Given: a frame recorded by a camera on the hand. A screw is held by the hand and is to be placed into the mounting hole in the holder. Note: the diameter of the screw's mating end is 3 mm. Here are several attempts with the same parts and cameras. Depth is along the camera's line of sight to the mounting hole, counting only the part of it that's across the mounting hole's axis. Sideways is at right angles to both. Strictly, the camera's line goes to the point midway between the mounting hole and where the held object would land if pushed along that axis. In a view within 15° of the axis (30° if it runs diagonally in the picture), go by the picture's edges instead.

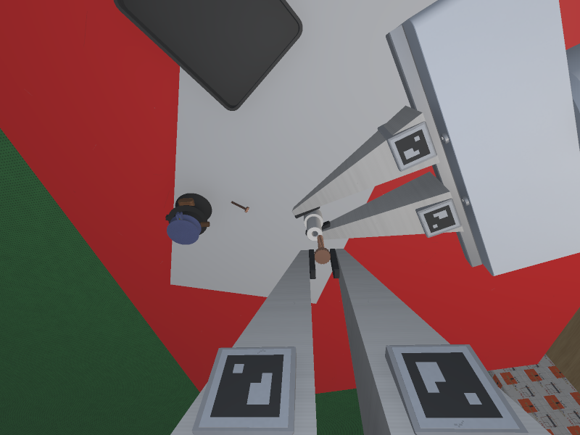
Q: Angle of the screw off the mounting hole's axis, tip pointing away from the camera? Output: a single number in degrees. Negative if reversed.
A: 5.2

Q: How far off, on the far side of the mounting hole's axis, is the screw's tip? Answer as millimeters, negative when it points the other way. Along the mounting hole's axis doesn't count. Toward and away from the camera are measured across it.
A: -2.2

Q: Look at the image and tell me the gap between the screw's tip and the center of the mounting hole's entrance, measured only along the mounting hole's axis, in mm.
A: 8.2 mm

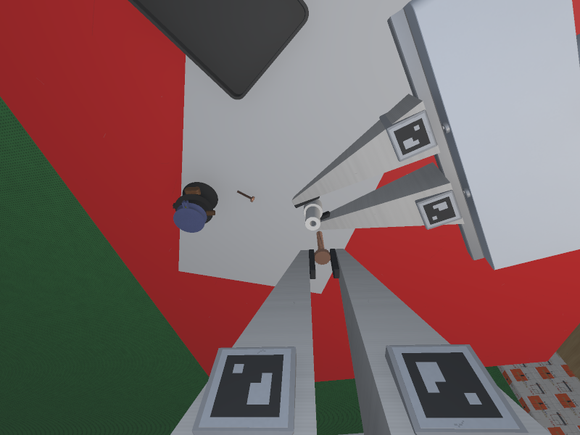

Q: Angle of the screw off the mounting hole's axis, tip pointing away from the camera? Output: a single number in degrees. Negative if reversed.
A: -0.4

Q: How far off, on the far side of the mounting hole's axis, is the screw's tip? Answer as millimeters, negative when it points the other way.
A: -0.2

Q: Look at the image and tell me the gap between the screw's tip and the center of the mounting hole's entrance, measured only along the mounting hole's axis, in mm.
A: 10.7 mm

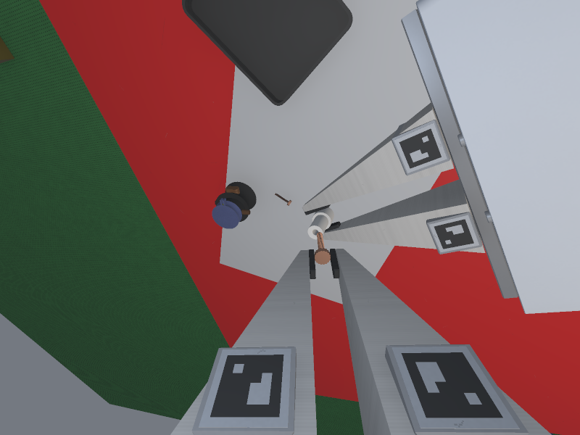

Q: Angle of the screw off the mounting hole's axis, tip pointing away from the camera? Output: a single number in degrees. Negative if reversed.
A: 6.9

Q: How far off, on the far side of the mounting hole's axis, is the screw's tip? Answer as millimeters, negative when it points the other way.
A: -3.2

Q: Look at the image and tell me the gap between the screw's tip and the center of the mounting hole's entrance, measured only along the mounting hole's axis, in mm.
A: 5.0 mm

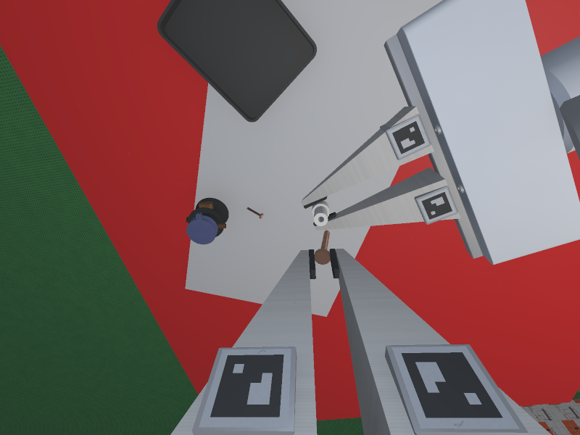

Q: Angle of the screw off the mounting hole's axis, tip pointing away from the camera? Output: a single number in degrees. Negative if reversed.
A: -9.4

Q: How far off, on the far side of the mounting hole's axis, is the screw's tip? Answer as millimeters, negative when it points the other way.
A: -1.4

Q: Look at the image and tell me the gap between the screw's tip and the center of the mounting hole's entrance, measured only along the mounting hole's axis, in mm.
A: 24.1 mm

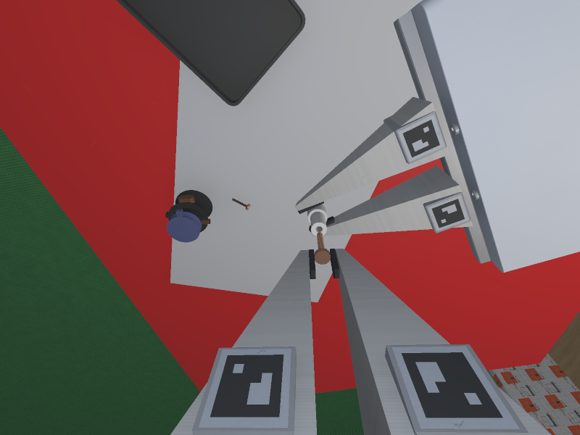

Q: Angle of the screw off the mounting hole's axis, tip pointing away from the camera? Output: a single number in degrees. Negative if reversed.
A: 0.0

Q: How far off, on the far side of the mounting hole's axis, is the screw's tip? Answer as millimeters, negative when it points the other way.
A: 0.0

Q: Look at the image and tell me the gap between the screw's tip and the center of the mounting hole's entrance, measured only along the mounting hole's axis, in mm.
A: 5.5 mm

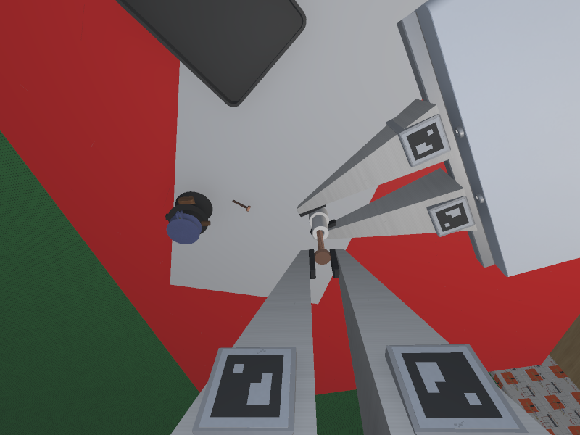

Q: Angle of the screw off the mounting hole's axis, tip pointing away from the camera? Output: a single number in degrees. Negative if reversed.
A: -4.6

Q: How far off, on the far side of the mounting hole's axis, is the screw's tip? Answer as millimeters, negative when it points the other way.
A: -2.3

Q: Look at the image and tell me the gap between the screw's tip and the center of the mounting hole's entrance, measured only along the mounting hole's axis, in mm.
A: 3.1 mm

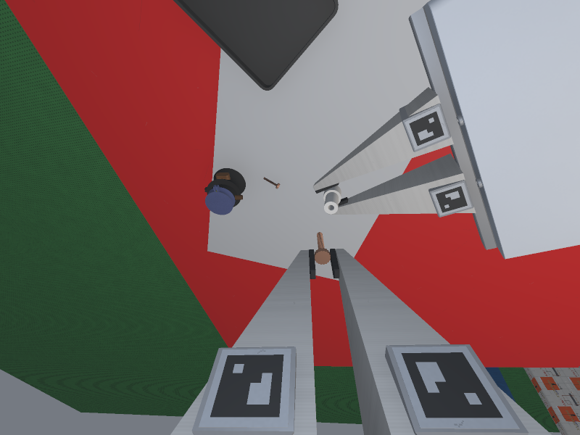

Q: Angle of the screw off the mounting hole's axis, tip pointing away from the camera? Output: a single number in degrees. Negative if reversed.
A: 4.6

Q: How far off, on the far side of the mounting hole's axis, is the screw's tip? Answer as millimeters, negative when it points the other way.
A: 1.7

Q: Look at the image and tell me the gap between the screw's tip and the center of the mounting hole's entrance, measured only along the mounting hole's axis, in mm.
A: 28.5 mm

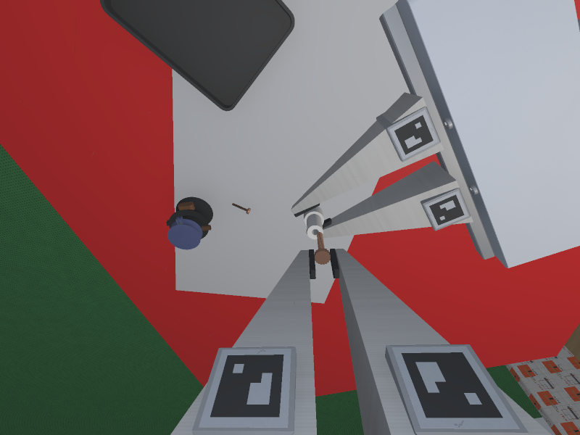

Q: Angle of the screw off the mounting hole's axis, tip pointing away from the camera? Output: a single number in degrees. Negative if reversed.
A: 0.0

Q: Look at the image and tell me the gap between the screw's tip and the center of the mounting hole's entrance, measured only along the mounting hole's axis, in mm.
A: 2.6 mm
